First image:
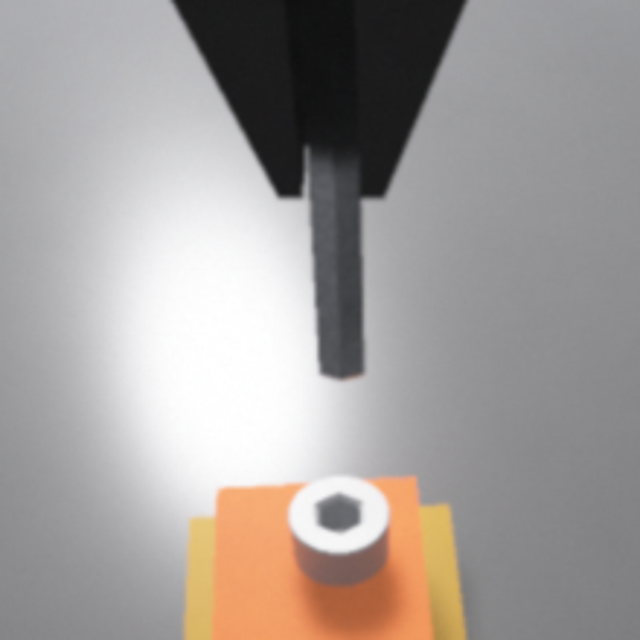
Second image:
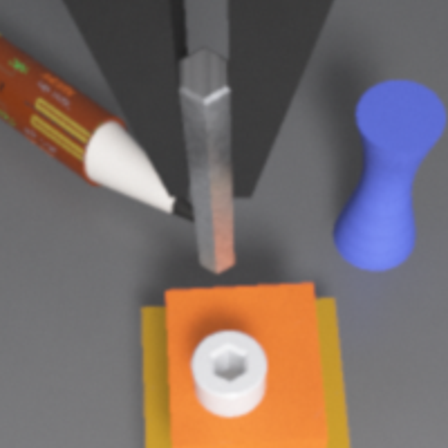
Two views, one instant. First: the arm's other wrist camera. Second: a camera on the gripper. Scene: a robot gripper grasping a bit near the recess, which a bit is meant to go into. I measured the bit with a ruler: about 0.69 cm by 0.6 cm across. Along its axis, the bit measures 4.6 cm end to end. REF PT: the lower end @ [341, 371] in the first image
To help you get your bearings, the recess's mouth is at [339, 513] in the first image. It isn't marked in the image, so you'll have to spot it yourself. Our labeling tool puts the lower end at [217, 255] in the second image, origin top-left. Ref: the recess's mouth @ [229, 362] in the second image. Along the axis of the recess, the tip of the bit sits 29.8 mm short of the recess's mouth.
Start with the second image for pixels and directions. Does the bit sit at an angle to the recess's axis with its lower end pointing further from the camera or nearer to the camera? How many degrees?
further, 15.0°
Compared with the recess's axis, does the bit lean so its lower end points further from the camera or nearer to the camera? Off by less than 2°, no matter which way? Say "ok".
further
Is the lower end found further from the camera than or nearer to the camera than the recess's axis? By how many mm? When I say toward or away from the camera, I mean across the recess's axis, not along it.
further, 2 mm
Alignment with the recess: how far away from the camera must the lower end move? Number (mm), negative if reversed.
-2
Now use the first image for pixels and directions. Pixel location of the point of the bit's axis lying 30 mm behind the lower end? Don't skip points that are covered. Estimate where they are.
[332, 104]
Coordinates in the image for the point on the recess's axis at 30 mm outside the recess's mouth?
[330, 358]
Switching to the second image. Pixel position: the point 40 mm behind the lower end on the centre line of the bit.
[206, 105]
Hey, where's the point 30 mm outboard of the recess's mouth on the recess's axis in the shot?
[225, 265]
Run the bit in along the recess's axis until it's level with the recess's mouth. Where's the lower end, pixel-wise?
[222, 353]
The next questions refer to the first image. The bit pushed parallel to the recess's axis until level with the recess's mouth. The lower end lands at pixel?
[348, 524]
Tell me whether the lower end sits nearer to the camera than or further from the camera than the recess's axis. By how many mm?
nearer, 2 mm
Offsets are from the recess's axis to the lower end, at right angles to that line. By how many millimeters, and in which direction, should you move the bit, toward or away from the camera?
2 mm away from the camera
